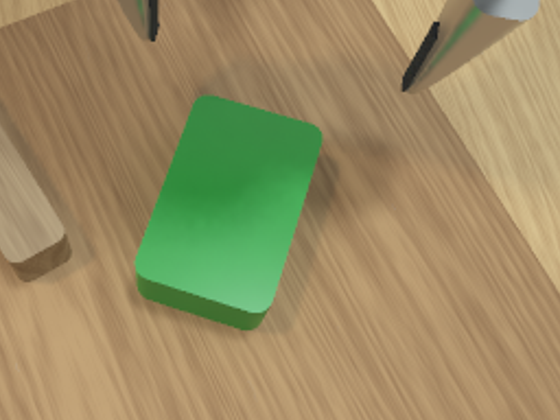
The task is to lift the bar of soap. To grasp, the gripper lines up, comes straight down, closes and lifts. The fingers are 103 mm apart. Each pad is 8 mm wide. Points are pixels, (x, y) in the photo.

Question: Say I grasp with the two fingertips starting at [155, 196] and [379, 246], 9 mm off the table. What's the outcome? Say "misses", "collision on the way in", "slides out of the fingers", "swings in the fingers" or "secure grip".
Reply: secure grip
